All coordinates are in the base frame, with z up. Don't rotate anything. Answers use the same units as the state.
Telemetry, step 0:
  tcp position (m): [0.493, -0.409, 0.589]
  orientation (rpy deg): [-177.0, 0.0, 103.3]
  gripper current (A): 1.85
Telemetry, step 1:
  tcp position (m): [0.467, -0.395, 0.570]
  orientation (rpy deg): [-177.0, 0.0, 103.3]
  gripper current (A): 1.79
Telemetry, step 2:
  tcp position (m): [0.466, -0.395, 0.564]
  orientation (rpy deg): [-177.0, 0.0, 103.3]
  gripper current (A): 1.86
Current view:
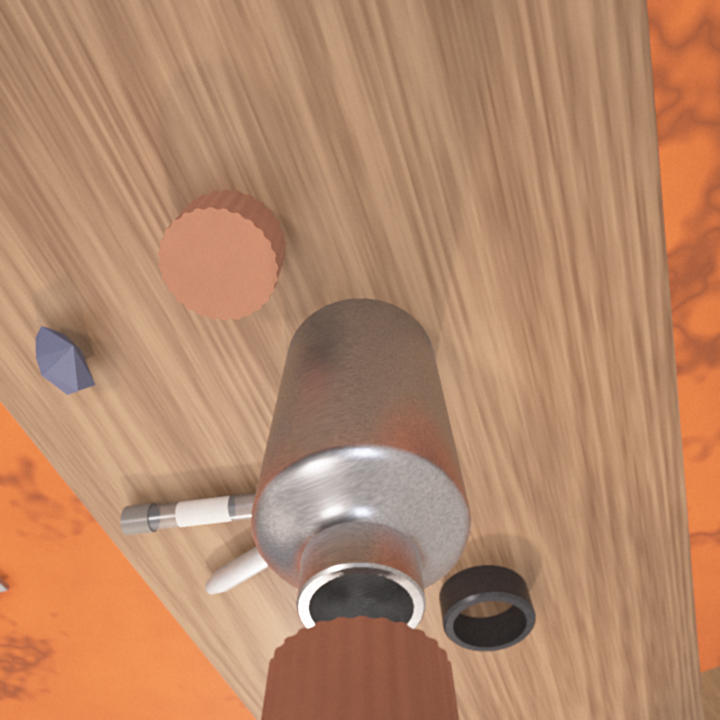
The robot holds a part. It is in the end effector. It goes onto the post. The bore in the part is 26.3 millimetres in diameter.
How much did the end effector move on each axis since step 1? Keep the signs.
[-0.001, 0.000, -0.006]
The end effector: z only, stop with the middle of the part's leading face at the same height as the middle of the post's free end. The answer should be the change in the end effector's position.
[0.000, 0.000, -0.013]
